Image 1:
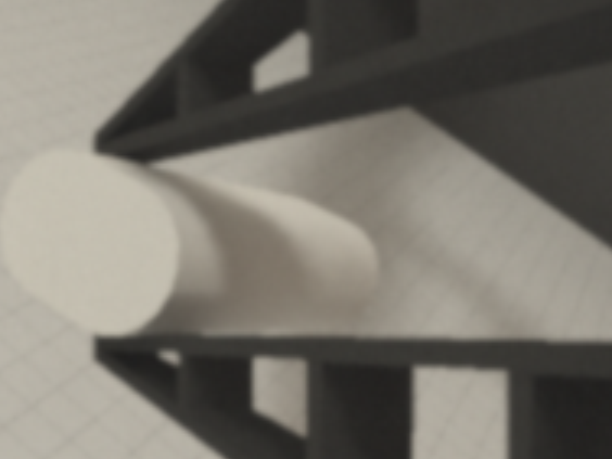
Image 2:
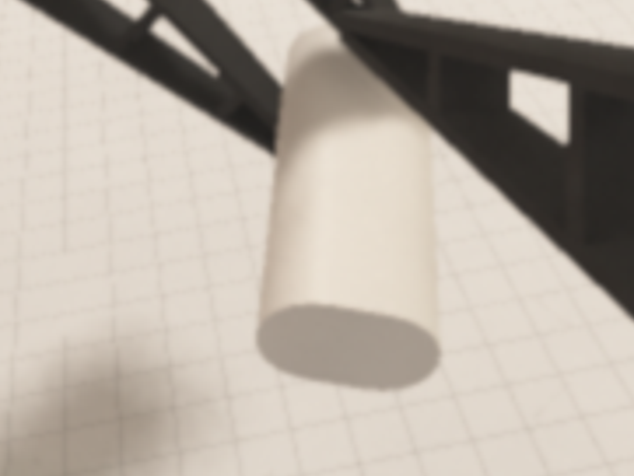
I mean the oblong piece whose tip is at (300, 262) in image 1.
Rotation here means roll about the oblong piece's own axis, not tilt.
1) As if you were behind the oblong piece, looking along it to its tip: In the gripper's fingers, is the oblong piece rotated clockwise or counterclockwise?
Clockwise
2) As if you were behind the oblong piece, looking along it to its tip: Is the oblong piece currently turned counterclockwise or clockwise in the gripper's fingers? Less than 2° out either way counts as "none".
Clockwise
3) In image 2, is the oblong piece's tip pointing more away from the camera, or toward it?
Toward
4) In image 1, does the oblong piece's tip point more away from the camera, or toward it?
Away
